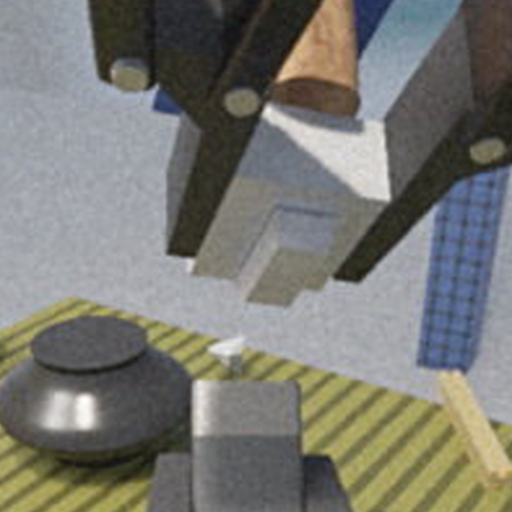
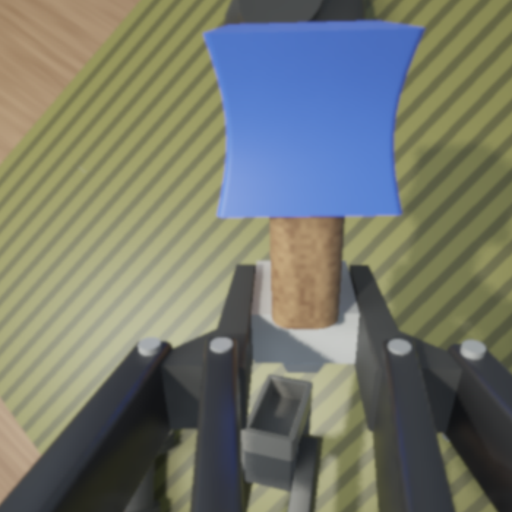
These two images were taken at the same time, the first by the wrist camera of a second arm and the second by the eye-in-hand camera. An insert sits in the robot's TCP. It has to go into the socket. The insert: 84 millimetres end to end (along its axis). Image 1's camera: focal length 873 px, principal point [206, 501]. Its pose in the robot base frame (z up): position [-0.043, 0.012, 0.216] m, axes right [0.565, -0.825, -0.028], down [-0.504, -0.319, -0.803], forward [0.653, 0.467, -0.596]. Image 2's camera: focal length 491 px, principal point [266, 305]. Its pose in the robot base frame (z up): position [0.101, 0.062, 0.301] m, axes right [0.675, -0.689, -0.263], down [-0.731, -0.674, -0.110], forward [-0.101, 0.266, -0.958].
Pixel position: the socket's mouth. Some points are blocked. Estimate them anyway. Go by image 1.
[243, 417]
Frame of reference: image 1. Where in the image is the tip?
[284, 279]
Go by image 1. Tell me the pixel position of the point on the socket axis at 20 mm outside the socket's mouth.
[241, 310]
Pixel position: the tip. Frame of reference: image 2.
[301, 352]
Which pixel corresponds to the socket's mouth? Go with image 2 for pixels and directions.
[279, 404]
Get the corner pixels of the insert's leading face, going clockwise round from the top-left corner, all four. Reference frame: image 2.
[286, 335], [314, 335], [318, 372], [287, 372]
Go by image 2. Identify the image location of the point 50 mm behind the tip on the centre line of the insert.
[304, 187]
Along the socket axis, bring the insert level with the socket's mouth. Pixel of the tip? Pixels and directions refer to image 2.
[299, 414]
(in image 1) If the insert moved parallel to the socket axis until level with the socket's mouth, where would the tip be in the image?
[288, 411]
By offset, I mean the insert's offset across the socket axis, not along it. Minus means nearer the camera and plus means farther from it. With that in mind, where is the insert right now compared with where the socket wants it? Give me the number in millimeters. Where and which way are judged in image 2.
-4.2 mm
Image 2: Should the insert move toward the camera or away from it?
away
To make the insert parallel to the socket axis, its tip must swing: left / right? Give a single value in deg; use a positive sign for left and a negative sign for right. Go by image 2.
1
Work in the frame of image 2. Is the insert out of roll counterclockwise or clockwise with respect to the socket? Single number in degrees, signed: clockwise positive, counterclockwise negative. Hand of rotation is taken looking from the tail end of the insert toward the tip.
-15
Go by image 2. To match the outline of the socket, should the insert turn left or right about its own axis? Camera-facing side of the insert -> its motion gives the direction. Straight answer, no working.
left
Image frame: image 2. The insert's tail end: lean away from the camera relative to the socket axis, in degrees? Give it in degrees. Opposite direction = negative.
0
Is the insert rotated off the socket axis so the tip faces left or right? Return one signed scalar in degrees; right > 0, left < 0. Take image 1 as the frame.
1
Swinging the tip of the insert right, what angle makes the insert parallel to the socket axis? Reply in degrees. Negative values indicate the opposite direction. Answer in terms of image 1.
-1
